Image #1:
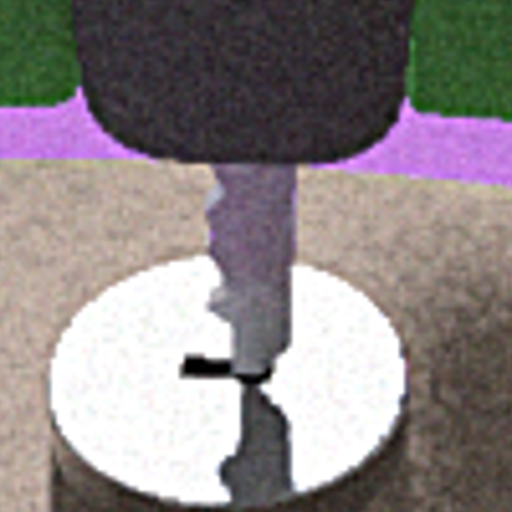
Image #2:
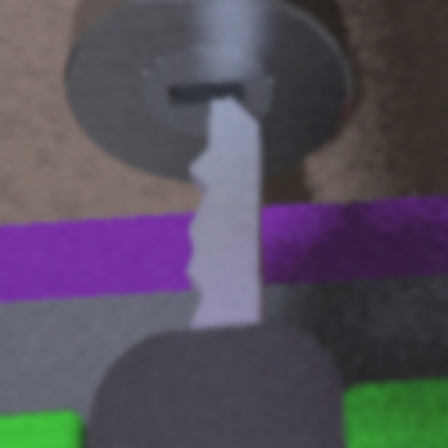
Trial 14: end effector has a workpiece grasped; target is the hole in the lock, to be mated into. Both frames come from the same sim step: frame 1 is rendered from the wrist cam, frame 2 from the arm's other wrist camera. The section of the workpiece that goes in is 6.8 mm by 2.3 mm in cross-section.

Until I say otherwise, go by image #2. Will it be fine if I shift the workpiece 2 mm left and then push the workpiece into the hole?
No. Roll the workpiece 2.4° clockwise, as seen from its back end. Then make that move, and push it straight in.
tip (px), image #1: [248, 364]
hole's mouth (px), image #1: [227, 369]
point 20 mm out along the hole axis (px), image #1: [221, 170]
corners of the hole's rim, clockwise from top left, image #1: [182, 353], [277, 359], [274, 385], [176, 379]
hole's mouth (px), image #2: [206, 92]
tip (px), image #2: [224, 107]
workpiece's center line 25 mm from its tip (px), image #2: [219, 391]
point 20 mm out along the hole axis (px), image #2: [200, 305]
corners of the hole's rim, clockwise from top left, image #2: [166, 85], [243, 79], [246, 100], [171, 105]
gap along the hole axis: 1 mm
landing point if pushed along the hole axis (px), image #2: [224, 95]
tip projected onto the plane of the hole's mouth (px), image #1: [248, 375]
